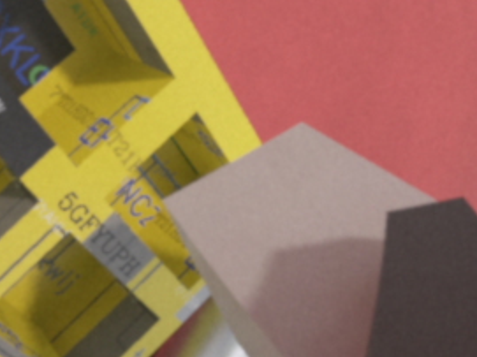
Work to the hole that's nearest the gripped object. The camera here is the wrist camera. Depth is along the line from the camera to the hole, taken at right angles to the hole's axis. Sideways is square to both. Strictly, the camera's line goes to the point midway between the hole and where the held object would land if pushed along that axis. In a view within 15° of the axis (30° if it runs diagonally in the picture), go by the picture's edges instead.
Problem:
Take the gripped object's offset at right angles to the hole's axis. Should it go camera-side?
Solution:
No.
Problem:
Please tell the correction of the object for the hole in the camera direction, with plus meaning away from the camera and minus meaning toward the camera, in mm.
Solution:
+9.2 mm
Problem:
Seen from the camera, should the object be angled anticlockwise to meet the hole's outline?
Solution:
Yes
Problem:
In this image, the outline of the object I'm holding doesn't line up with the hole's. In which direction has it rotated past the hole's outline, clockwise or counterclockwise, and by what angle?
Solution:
Clockwise, 11°.
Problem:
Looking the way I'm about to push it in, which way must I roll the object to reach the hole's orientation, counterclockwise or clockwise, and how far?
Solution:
Counterclockwise, 11°.
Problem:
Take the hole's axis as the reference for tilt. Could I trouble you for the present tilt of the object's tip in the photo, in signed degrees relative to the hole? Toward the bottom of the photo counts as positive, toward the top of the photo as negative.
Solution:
-8°
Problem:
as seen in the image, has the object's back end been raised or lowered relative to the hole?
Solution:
it's been lowered.
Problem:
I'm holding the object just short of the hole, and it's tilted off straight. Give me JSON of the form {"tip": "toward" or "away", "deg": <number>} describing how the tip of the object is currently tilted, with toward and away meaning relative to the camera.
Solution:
{"tip": "away", "deg": 10}
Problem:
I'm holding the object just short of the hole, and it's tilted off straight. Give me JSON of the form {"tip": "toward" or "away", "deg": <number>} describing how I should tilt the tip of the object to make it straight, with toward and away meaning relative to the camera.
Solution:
{"tip": "toward", "deg": 10}
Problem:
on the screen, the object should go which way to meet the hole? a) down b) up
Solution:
a
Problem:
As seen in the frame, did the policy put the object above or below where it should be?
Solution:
Above
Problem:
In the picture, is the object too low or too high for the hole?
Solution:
It's too high in the picture.
